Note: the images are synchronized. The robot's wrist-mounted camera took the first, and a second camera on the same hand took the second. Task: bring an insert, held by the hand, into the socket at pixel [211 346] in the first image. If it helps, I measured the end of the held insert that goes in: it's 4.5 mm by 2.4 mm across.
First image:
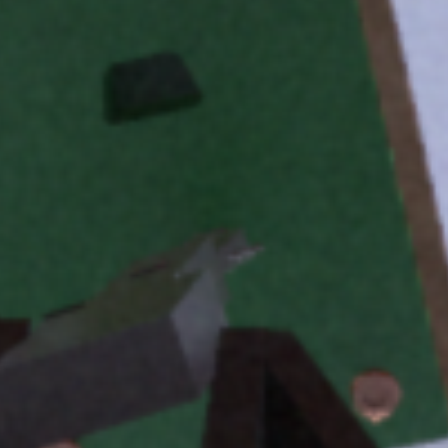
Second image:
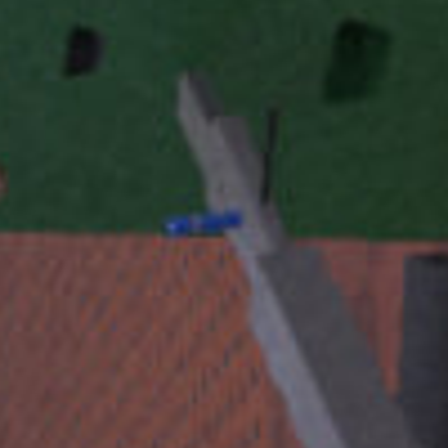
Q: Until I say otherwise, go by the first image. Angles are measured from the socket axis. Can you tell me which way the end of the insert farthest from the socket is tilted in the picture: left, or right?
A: Left
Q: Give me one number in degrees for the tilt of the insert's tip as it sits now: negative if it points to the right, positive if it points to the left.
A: -2°
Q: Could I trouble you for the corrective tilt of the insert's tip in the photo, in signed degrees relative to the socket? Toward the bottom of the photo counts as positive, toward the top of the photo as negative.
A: -7°
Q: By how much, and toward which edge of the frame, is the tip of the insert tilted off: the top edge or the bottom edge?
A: 7° toward the bottom edge
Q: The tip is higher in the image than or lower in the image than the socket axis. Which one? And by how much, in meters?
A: higher, 0.0091 m
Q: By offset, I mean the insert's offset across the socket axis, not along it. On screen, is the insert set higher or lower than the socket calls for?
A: higher
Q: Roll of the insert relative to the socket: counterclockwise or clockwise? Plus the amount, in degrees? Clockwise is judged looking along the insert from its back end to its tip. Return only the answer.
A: counterclockwise, 6 degrees
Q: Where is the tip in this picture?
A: (209, 245)
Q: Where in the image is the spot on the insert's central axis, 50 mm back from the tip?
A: (131, 337)
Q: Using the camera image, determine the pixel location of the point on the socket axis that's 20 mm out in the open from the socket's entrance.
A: (195, 417)
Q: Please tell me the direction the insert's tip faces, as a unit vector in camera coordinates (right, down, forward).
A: [0.07, -0.11, 0.99]
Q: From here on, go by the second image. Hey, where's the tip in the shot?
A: (193, 91)
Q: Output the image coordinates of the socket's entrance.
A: (84, 52)
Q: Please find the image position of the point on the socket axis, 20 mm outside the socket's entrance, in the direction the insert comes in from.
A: (118, 216)
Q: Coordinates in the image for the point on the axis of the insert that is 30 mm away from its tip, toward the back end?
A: (316, 355)
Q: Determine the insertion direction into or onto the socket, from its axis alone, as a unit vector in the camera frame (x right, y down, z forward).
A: [-0.17, -0.45, 0.88]
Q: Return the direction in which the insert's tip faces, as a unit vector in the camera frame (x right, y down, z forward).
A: [-0.29, -0.45, 0.85]
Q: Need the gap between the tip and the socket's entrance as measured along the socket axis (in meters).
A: 0.0018 m
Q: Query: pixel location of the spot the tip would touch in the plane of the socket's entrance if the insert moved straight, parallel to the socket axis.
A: (189, 78)
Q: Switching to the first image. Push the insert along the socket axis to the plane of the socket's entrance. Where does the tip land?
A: (211, 240)
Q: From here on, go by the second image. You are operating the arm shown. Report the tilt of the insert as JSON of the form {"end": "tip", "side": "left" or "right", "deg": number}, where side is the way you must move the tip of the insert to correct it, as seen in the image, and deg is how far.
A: {"end": "tip", "side": "right", "deg": 6}
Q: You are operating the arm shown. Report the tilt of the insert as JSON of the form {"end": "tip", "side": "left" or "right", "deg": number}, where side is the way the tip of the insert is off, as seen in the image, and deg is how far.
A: {"end": "tip", "side": "left", "deg": 6}
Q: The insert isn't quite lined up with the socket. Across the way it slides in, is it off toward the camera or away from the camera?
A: away
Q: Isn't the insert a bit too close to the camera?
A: No
